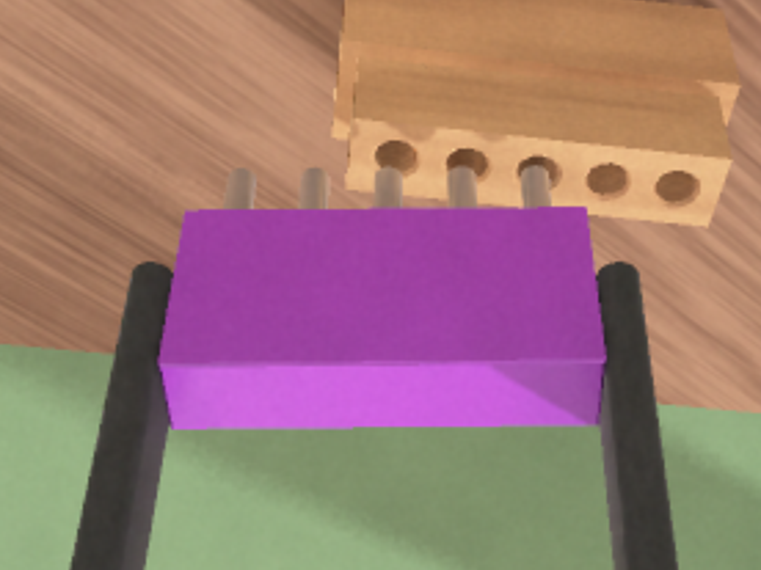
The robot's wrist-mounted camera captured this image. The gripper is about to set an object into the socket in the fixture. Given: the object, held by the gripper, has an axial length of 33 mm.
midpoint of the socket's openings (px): (537, 174)
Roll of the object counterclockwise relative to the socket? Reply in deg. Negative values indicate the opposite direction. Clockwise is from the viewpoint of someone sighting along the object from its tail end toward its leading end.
8
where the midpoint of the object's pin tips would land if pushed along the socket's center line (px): (389, 157)
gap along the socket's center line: 3.5 mm
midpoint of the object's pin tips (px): (388, 178)
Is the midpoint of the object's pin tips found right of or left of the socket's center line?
left
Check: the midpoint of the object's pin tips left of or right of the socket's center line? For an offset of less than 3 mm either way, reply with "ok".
left
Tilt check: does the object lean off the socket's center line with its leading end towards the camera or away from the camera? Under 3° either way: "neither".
neither
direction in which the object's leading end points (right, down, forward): [-0.01, -0.70, 0.71]
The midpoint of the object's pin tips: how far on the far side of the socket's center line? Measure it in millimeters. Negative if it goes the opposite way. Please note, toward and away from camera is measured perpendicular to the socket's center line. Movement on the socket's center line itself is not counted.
-2.8
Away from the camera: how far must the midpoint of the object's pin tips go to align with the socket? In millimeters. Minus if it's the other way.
2.8
